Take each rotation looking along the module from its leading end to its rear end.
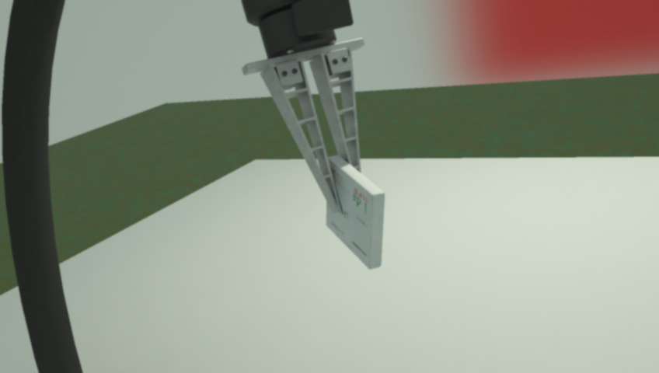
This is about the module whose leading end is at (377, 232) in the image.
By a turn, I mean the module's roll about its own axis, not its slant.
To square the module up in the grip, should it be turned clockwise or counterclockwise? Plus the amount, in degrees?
counterclockwise, 6°
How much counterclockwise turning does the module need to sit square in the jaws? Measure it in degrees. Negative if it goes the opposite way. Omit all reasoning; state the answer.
+6
